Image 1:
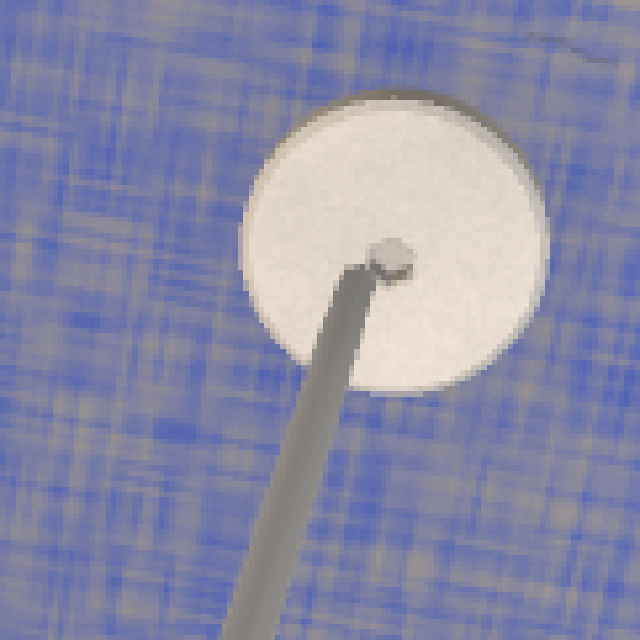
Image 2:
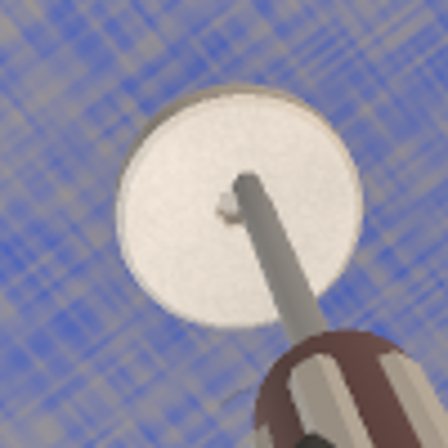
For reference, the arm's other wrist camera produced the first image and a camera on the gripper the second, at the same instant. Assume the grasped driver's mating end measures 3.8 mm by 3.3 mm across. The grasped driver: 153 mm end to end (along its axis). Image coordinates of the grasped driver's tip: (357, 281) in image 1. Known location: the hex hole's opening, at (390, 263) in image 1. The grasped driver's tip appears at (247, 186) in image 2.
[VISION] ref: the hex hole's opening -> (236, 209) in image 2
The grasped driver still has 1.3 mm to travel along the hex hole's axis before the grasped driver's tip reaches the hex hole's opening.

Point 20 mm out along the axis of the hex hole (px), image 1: (379, 328)
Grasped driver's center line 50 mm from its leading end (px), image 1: (284, 515)
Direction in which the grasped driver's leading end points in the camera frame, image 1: [0.20, -0.42, 0.89]
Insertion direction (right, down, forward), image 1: [0.15, -0.35, 0.93]
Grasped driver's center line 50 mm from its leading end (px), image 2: (295, 301)
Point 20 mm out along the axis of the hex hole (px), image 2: (256, 267)
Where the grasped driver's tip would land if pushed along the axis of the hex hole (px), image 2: (245, 182)
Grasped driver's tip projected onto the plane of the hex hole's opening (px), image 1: (357, 277)
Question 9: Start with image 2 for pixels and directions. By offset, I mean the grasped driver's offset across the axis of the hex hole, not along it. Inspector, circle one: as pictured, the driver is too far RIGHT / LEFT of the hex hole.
Right
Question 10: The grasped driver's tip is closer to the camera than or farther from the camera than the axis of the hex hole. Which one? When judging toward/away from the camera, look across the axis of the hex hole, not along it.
Closer
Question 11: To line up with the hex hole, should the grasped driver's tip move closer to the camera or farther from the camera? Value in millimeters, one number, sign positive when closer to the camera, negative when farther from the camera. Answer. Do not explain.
-3
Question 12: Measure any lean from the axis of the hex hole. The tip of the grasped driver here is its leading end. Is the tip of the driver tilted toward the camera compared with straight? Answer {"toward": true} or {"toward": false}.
{"toward": false}
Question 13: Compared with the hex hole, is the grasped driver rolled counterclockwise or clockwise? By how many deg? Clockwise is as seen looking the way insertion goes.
Hard to tell from this view: somewhere between 43° clockwise and 11° clockwise. I'd look again from closer, or from another side.
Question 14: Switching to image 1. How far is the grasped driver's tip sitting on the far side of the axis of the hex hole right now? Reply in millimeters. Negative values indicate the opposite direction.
2
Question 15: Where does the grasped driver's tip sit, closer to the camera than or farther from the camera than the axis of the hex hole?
Farther
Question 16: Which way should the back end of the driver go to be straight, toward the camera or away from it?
Toward the camera, by 5°.
